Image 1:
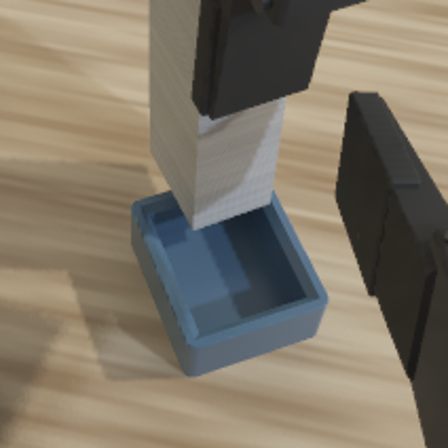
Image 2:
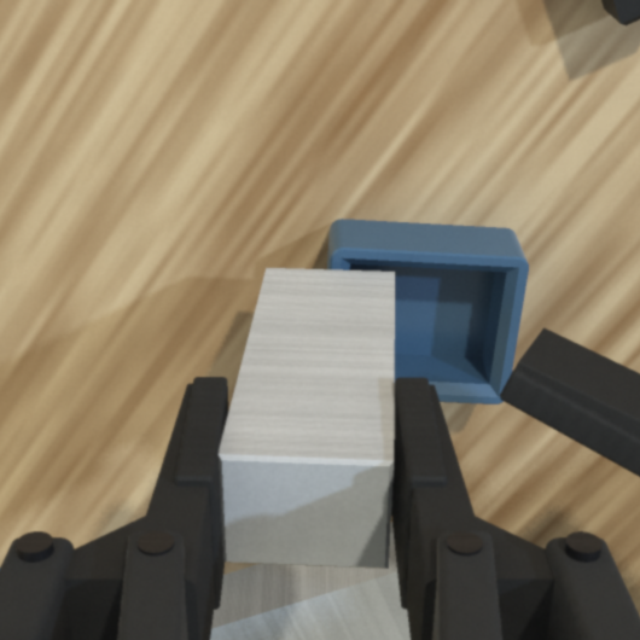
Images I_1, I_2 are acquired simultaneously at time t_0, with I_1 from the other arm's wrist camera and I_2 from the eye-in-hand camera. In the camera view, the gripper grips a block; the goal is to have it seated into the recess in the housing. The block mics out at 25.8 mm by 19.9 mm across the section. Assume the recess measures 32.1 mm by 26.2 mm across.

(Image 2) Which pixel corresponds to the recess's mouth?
(422, 330)

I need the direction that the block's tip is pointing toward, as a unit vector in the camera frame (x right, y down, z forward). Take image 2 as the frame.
[0.05, -0.52, 0.86]

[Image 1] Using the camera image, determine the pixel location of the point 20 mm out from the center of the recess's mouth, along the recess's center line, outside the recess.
(234, 205)

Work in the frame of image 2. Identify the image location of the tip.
(330, 313)

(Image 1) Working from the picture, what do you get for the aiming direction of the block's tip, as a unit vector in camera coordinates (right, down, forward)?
[0.02, 0.63, 0.78]

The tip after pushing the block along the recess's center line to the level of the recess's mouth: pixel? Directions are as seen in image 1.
(208, 180)

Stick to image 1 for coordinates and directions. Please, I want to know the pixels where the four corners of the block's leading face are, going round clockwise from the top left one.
(153, 153), (221, 130), (266, 203), (194, 229)

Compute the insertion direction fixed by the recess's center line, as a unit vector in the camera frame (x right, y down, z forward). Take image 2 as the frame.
[-0.02, -0.52, 0.85]

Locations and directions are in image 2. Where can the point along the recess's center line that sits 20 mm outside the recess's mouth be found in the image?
(431, 376)

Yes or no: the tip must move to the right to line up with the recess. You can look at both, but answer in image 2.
yes

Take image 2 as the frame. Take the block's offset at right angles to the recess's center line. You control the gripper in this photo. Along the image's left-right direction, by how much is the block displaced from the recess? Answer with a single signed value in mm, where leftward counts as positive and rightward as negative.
+18.7 mm

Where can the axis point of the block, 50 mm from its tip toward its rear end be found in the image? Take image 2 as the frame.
(314, 440)

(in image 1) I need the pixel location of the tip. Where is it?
(208, 178)

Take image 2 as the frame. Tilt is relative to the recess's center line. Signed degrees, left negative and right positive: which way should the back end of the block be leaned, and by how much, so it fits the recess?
+4°

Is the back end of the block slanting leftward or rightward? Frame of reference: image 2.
It slants leftward.

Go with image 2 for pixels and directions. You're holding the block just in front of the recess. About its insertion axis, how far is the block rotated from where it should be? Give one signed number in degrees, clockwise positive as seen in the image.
-3°

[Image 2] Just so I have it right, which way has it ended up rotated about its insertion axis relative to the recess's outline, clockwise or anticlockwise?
Anticlockwise

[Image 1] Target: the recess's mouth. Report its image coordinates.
(227, 251)

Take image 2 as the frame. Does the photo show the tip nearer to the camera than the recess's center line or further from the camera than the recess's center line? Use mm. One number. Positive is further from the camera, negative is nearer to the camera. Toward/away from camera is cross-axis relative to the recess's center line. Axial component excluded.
-6.7

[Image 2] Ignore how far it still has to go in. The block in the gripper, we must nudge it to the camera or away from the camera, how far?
Away from the camera, 6.7 mm.

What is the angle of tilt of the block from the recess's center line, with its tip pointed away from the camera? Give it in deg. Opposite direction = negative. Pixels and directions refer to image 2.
1

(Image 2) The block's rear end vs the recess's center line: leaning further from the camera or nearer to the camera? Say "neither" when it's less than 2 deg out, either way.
neither

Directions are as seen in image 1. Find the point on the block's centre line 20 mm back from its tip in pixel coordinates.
(212, 124)

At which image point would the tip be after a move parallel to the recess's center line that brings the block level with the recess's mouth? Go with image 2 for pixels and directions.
(330, 311)

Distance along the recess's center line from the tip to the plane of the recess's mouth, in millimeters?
1.0 mm

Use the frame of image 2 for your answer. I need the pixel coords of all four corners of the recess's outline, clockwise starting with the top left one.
(350, 267), (508, 276), (490, 388), (341, 381)

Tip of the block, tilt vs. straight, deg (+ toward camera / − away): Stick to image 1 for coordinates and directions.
3°
